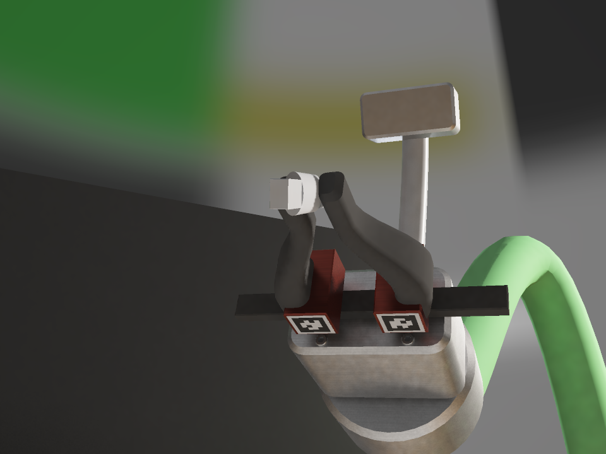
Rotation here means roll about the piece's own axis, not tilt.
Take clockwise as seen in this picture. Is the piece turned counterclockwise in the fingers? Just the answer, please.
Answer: No
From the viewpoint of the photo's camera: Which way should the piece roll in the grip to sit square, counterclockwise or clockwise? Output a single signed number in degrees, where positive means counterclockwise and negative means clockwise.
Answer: 6
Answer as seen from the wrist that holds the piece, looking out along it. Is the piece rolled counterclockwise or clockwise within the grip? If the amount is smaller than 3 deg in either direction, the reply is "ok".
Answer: Counterclockwise
